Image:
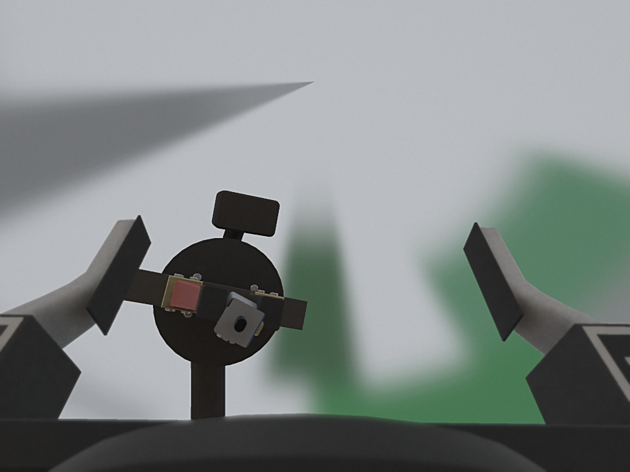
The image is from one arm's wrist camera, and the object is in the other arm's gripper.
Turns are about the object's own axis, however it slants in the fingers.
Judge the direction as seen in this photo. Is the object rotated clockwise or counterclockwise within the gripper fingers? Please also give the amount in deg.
clockwise, 17°

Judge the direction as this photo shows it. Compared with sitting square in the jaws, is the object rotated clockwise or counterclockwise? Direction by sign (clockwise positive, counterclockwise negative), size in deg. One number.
17

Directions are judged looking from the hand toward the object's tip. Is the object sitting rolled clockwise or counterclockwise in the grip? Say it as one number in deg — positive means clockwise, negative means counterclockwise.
-17

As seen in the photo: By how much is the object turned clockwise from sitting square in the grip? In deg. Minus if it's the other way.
17
